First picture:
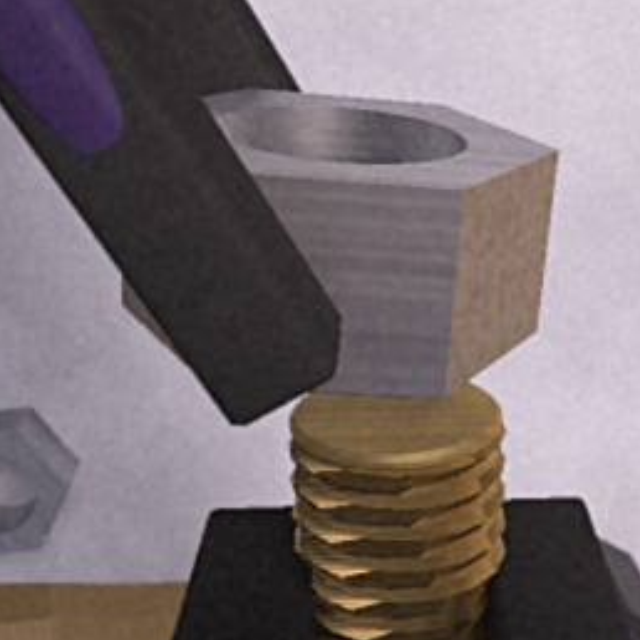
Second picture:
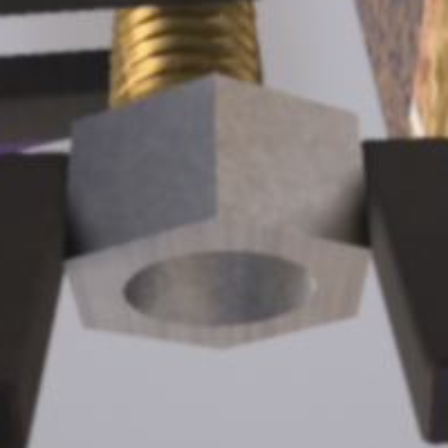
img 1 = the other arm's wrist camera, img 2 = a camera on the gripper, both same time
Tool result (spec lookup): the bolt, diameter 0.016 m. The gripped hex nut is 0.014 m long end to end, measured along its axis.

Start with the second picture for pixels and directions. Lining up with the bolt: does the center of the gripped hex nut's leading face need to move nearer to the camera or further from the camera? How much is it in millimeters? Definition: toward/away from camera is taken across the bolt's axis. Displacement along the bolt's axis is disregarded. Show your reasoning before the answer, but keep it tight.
The second picture: leading end at (216, 156), bolt at (186, 136)
The first picture: leading end at (333, 322), bolt at (396, 409)
Let g be the gap along the axis, d the offset away from the second picture's camera, and s the offset to the right in the second picture
s ≈ 3.0 mm
In the second picture it looks 1.9 mm out along the axis: 0.81 g + 0.58 d - 0.01 s = 1.9
In the first picture it looks -4.3 mm across the axis (right is positive): 1.0 d + 0.02 s = -4.3
Solving: g = 5.5 mm, d = -4.4 mm
=> 4.4 mm further

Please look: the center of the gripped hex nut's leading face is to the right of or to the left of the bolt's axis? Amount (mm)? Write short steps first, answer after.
Leading end at (216, 156), bolt at (186, 136)
Gap along the axis ≈ 5.6 mm
Pushed straight on, it lands at (215, 110)
Its miss has a component of 29.8 px to the right
Scale that way ≈ 10.02 px/mm
Offset = 29.8 / 10.02 = 3.0 mm
=> 3.0 mm right

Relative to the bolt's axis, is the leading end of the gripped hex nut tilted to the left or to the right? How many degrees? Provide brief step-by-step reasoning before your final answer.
Leading end at (216, 156)
10 mm back along its center line: (219, 253)
If it were straight, that would be at (219, 248)
The difference has a component of 0.7 px to the left
At about 11.14 px/mm, that's 0.7 / 11.14 = 0.1 mm
Its back end leans asin(0.1 / 10) = 1° that way, so its leading end points to the right
=> 1 deg right

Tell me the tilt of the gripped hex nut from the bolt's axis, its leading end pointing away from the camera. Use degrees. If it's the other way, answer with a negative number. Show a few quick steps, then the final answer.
If it were straight, the gripped hex nut would be seen about 55° from end-on
It's seen about 61° from end-on
Its back end leans 61 - 55 = 6° further from the camera, so its leading end points nearer to the camera
=> -6
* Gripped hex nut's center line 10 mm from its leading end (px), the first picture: (339, 185)
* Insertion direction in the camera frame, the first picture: [-0.01, 0.90, 0.43]
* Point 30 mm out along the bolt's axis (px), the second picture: (189, 428)
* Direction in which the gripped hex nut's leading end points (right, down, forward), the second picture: [-0.06, -0.82, 0.57]
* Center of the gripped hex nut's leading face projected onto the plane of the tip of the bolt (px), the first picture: (337, 393)
